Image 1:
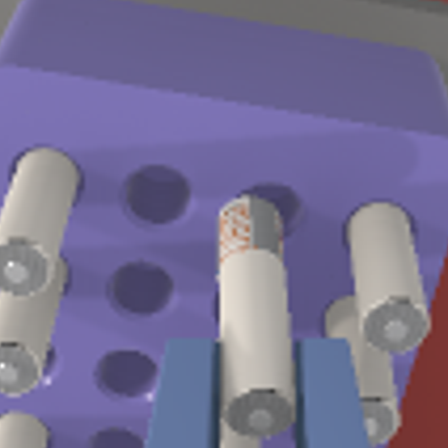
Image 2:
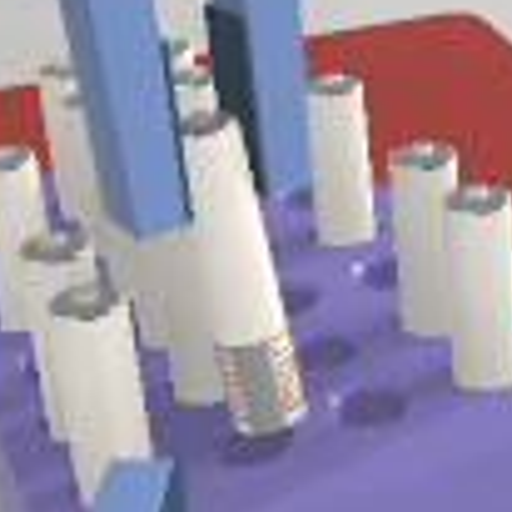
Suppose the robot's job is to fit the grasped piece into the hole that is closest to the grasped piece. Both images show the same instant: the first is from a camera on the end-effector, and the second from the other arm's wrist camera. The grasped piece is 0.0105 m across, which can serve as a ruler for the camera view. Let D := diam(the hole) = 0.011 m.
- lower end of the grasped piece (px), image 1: (248, 220)
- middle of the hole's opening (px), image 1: (269, 216)
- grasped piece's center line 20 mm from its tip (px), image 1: (253, 300)
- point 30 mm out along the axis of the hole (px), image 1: (271, 317)
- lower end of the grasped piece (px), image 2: (270, 418)
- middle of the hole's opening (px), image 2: (248, 440)
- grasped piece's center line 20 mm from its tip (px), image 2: (239, 289)
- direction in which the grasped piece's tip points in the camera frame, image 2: [0.19, 0.94, 0.29]
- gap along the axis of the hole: 3 mm
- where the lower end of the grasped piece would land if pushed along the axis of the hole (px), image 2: (272, 433)
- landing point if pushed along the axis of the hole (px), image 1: (248, 212)
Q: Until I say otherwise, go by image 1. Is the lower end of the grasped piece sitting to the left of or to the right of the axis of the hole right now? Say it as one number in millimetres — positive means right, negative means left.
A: -4
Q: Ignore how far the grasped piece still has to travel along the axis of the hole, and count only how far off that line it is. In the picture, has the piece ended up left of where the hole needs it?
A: Yes
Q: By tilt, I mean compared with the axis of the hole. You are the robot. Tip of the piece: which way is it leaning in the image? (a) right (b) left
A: b
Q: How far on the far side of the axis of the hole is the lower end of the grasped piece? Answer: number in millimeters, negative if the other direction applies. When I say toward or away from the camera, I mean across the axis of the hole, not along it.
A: -1
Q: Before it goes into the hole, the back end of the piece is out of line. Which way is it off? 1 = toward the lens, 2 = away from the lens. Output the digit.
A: 2
